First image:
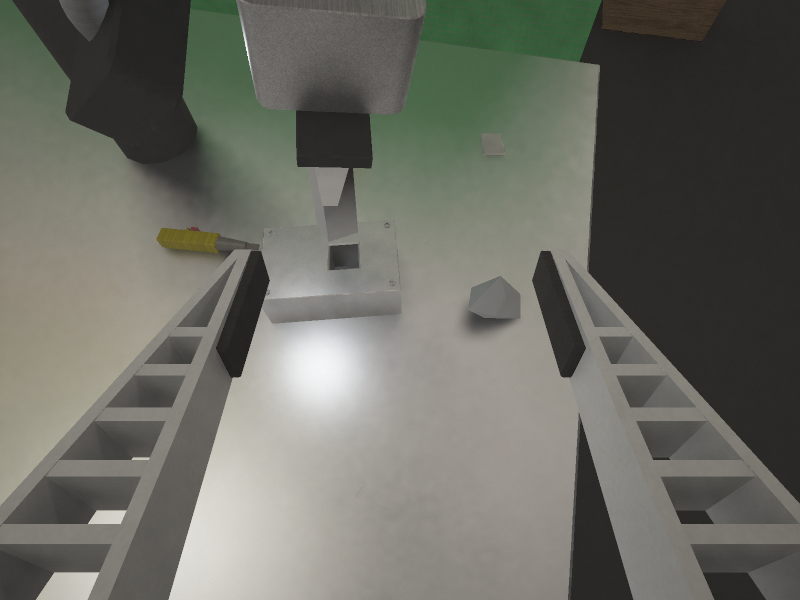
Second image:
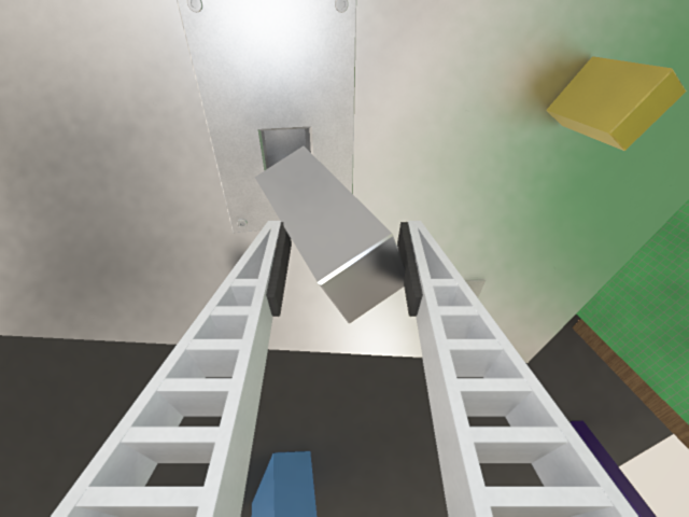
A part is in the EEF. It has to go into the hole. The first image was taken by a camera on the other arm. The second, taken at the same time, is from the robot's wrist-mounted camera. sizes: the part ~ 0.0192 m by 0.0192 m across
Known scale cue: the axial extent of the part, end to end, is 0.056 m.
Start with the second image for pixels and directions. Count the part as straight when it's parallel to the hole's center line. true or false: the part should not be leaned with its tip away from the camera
false

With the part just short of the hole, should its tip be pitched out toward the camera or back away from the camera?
Back away from the camera

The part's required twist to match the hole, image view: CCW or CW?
CW

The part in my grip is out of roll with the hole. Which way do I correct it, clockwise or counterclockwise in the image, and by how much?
Clockwise, by 24°.

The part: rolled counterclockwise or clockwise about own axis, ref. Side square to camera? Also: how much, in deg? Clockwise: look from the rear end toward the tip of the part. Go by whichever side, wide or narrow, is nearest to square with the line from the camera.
clockwise, 5°

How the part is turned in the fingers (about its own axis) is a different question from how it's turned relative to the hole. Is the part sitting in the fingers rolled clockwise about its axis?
no

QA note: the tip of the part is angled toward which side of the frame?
Left

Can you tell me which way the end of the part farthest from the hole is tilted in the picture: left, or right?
Right
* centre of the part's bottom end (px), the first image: (337, 228)
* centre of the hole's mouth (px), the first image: (343, 255)
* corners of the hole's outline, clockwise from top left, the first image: (329, 245), (357, 243), (358, 267), (329, 269)
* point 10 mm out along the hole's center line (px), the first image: (341, 247)
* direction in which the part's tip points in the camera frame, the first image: [-0.01, 0.69, 0.73]
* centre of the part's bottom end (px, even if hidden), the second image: (292, 183)
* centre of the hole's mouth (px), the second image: (287, 154)
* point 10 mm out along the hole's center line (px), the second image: (289, 163)
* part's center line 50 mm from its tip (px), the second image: (358, 268)
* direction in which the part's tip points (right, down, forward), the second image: [-0.43, -0.58, 0.69]
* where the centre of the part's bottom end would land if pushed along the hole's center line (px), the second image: (287, 153)
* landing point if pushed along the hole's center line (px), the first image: (343, 255)
